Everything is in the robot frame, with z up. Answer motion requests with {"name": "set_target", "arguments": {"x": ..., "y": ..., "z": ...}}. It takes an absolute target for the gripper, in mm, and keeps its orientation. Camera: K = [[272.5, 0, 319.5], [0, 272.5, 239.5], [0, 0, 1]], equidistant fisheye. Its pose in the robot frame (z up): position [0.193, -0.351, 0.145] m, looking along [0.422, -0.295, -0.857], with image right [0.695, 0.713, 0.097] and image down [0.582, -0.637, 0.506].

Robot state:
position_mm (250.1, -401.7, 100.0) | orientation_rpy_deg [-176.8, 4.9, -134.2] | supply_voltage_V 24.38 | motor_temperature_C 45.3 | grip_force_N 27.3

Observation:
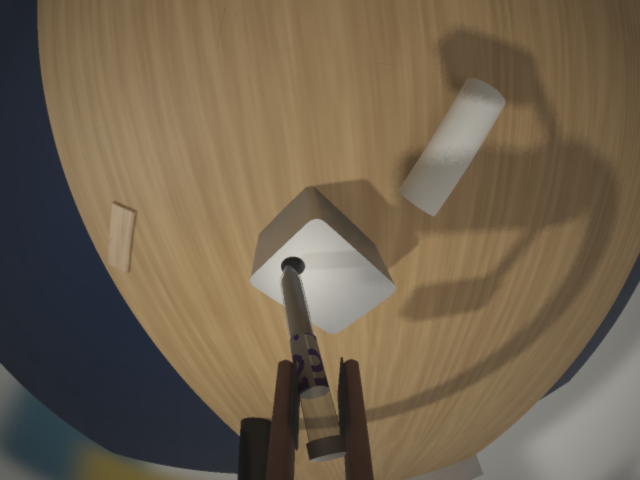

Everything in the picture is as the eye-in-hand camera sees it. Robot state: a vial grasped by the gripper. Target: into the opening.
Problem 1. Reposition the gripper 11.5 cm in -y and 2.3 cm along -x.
{"name": "set_target", "arguments": {"x": 227.1, "y": -516.7, "z": 100.0}}
